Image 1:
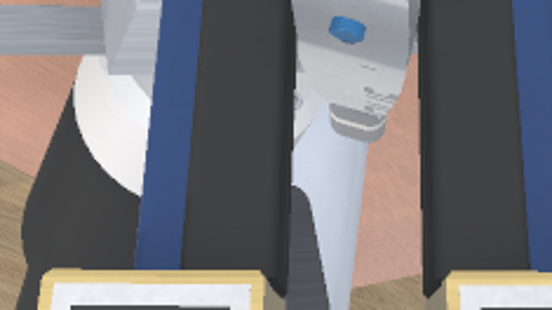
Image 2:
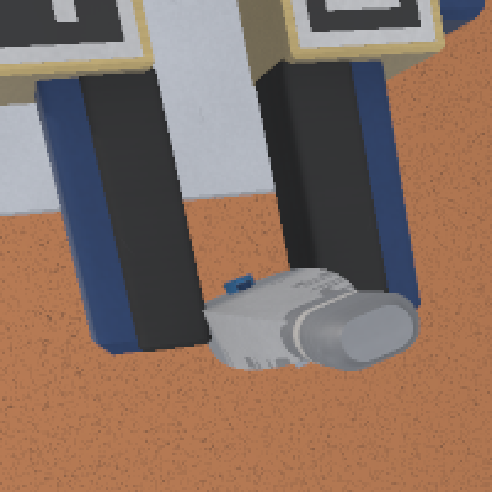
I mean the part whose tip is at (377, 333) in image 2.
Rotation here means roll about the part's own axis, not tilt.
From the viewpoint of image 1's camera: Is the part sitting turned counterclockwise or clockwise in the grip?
clockwise
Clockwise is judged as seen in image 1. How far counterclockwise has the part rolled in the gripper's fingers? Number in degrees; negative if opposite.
-14.9
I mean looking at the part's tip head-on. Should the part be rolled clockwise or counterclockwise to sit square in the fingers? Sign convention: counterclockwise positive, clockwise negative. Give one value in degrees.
-14.9
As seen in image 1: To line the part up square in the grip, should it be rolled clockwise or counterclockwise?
counterclockwise
